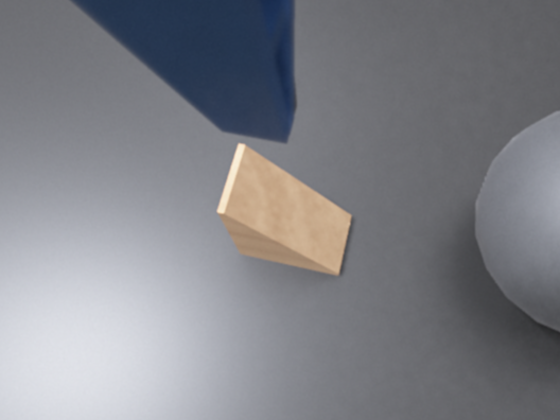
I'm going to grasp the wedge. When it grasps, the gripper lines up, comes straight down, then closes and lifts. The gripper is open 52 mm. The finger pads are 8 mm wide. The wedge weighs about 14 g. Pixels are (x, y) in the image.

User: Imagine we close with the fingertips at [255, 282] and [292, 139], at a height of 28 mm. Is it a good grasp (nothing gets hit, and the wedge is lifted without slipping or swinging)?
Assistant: Yes.
